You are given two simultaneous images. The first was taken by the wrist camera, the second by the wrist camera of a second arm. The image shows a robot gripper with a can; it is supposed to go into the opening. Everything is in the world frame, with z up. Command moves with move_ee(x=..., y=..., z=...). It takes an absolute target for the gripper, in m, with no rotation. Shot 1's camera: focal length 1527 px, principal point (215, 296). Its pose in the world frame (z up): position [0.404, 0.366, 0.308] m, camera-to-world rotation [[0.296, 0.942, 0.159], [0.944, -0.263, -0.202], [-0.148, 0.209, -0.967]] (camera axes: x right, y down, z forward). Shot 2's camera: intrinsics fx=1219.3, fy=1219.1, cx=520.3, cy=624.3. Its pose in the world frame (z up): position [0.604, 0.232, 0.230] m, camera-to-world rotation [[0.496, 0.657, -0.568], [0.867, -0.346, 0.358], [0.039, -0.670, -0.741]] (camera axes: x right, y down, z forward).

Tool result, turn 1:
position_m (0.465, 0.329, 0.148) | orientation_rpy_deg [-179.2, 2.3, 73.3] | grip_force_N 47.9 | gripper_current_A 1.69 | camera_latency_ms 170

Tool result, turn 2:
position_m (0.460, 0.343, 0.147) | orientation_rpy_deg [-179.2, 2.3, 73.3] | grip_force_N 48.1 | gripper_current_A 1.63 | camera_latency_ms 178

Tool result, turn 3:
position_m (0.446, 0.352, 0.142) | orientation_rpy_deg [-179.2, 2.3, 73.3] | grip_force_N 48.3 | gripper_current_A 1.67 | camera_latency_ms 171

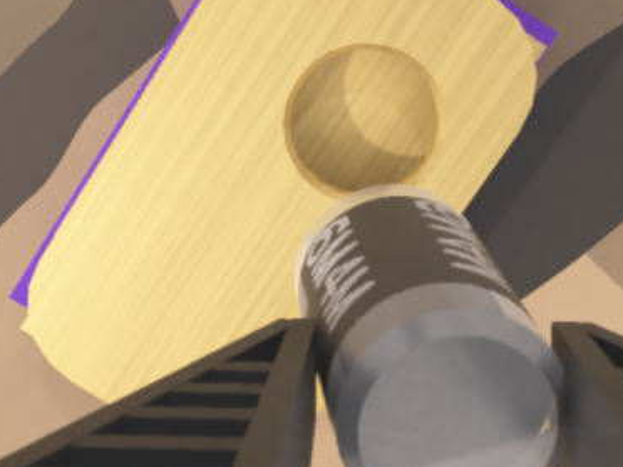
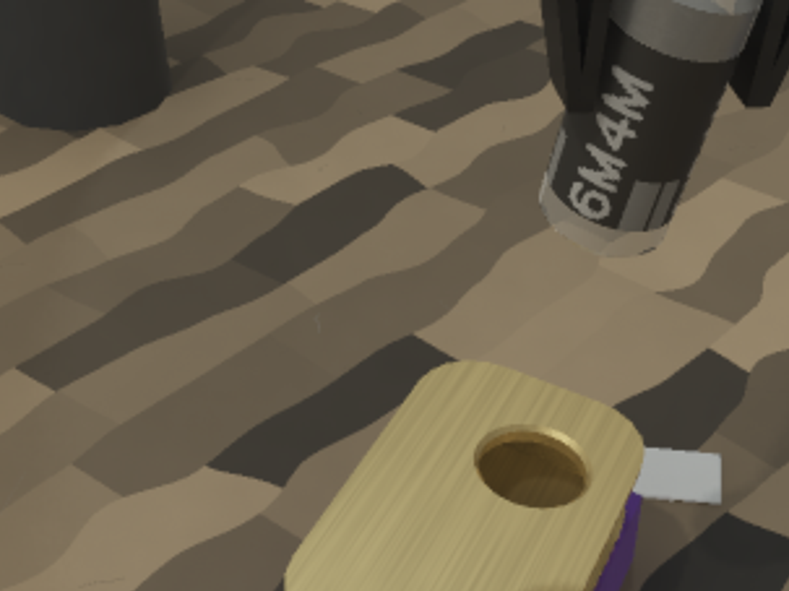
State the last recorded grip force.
48.3 N
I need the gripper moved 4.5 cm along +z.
move_ee(x=0.446, y=0.352, z=0.187)
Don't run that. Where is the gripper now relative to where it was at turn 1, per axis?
(-0.019, 0.023, -0.006)
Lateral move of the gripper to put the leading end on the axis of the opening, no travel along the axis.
move_ee(x=0.440, y=0.355, z=0.142)
